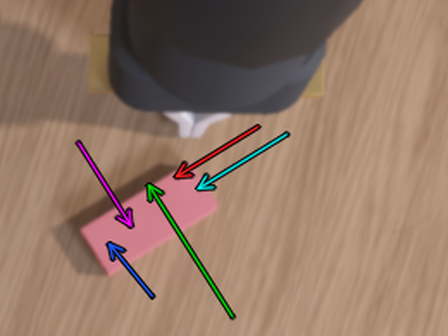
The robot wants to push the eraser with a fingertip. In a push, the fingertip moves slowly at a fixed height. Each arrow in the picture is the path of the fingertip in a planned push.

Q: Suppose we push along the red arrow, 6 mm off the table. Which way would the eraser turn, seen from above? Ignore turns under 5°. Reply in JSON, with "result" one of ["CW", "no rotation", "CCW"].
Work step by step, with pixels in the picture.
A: The push goes from [258, 126] to [176, 176].
In the picture, it goes mostly left.
The center of mass is at [149, 219].
The push's line passes above the center of mass.
Pushing left, above the center of mass, turns it counterclockwise.
Answer: {"result": "CCW"}
